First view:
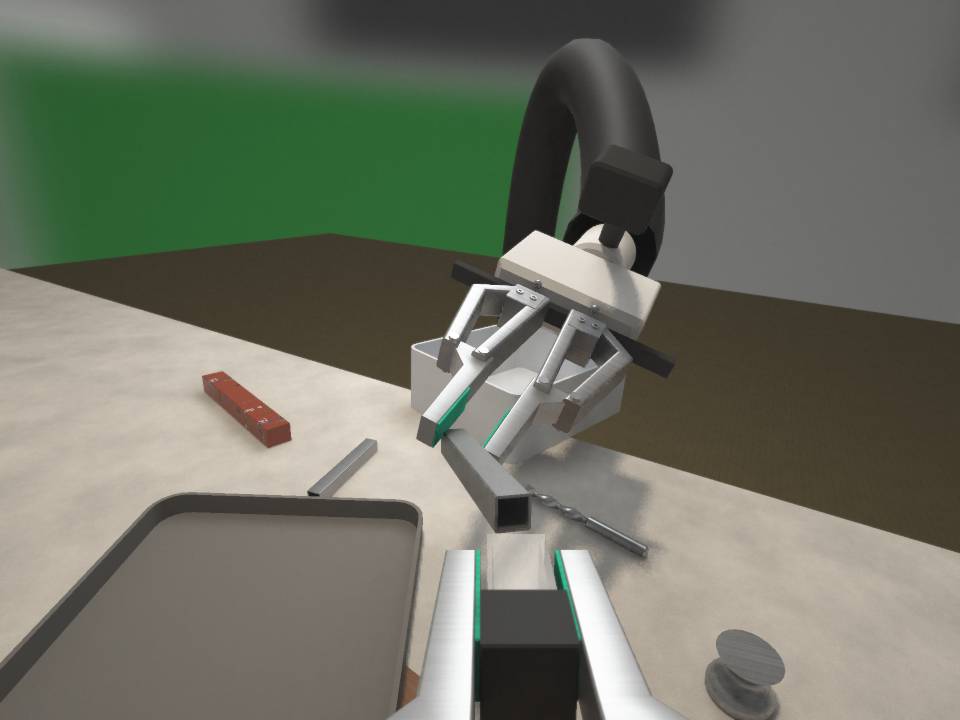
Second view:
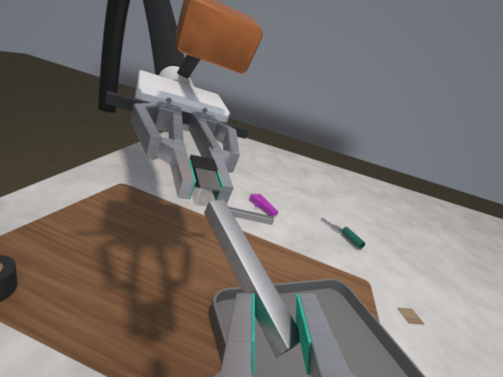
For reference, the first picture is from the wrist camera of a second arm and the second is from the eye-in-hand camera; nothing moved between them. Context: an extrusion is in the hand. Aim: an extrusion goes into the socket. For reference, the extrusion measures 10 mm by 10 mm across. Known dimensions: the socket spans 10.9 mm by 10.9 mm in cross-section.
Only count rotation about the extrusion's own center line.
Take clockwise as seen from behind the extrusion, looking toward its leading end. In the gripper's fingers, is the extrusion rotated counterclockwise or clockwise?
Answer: clockwise

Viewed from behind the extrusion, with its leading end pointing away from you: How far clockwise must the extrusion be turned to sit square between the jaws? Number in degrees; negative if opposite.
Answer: -27
